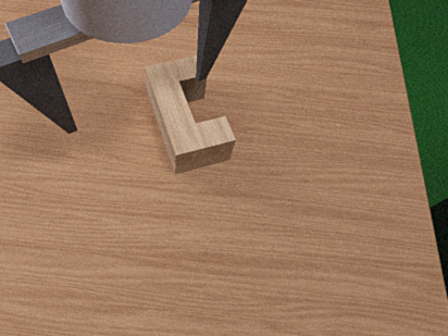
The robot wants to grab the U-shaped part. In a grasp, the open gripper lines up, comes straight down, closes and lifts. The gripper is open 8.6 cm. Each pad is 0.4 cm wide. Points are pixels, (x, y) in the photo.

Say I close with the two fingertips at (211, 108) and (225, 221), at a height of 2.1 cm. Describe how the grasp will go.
It's held firmly, and lifts cleanly.
